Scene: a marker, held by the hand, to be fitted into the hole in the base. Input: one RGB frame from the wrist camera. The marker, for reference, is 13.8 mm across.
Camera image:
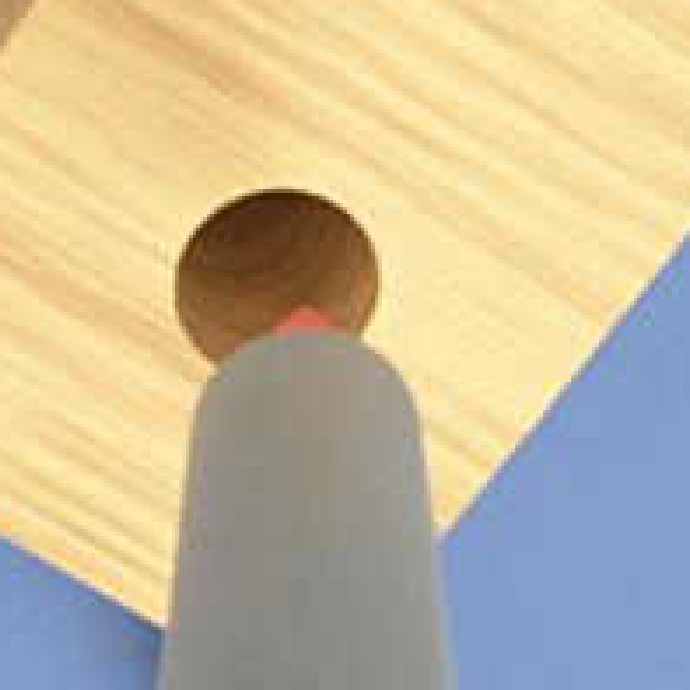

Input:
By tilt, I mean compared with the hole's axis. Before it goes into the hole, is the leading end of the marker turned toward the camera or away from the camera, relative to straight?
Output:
away

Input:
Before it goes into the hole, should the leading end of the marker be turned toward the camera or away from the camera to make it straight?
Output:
toward

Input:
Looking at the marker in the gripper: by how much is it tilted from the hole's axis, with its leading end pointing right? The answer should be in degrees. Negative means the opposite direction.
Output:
4

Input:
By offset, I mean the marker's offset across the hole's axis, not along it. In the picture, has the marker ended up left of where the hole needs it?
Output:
No

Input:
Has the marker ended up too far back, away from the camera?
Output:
No

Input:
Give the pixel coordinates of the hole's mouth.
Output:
(276, 286)

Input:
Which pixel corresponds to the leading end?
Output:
(305, 316)

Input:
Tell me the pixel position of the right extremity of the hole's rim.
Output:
(379, 259)

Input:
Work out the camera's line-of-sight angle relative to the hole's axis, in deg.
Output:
23°

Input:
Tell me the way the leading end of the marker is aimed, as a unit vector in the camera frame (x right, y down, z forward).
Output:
[0.10, -0.38, 0.92]

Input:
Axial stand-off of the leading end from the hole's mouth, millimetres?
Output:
8.0 mm

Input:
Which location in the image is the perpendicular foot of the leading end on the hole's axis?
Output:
(287, 331)

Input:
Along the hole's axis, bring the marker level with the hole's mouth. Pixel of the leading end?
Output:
(293, 272)
